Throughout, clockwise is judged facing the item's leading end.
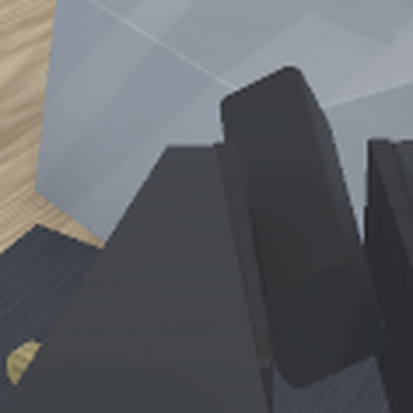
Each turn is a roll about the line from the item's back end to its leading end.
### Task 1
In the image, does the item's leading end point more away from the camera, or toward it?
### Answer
Away
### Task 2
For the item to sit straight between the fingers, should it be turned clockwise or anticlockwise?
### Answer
Anticlockwise
